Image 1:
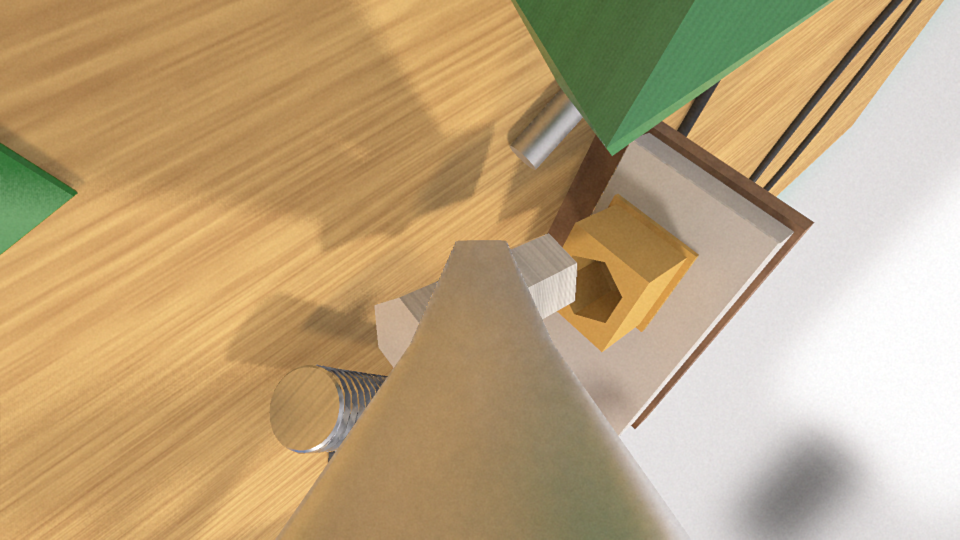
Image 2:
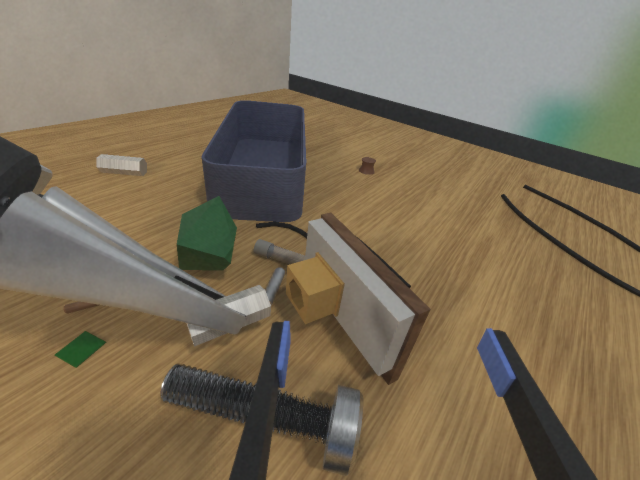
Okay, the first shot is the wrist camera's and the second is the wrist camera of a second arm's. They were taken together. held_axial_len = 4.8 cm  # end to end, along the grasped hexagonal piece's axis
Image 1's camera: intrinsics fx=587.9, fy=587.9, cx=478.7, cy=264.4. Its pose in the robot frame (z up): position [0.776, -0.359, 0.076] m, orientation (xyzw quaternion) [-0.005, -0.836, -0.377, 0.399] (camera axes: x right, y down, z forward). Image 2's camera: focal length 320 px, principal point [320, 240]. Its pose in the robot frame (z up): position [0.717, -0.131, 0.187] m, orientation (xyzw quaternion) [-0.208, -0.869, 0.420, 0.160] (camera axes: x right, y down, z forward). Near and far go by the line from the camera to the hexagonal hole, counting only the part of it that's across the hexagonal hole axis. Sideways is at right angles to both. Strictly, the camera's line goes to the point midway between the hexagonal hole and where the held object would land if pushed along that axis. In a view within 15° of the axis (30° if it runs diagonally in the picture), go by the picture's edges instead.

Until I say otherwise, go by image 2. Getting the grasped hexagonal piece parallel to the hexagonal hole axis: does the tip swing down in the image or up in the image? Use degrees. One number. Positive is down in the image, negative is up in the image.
+2
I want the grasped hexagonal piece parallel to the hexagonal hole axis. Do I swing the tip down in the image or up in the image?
down
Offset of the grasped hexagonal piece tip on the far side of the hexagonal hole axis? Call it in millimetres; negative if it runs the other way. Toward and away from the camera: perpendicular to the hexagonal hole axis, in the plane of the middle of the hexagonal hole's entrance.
+11
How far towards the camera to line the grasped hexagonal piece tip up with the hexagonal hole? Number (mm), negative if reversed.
+11
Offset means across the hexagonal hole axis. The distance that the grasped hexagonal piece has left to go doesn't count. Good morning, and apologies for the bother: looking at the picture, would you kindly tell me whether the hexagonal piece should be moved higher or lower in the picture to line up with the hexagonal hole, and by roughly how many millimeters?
Lower, by 3 mm
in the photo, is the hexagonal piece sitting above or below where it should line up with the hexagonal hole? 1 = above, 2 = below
1
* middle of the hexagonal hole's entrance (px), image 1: [588, 289]
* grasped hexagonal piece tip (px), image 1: [547, 271]
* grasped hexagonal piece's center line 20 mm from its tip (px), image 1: [494, 297]
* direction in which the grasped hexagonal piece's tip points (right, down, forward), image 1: [0.71, -0.31, 0.64]
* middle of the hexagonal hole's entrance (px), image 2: [296, 294]
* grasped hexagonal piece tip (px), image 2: [264, 300]
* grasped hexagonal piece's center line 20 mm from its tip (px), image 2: [235, 311]
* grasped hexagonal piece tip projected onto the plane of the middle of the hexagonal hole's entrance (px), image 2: [289, 292]
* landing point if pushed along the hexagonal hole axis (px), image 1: [585, 251]
